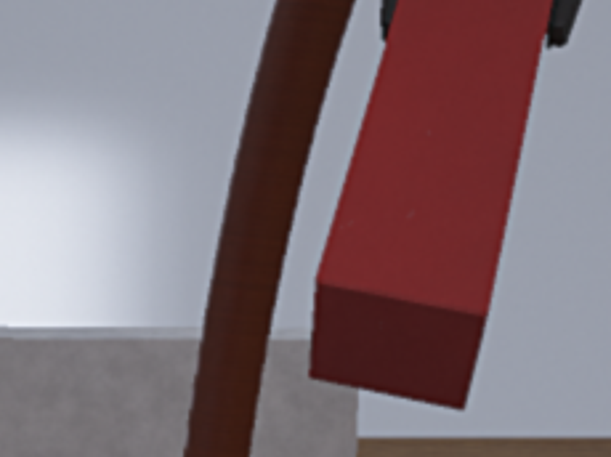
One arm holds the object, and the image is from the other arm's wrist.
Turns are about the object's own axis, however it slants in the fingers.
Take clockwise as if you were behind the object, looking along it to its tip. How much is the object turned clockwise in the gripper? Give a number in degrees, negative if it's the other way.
-10
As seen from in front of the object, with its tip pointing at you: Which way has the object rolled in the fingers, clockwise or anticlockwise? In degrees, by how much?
10° clockwise
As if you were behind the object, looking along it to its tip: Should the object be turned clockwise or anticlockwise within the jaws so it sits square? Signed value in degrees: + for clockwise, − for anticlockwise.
10
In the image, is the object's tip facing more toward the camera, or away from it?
Toward
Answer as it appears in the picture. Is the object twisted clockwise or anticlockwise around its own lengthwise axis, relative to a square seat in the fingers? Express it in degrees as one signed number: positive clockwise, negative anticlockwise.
10
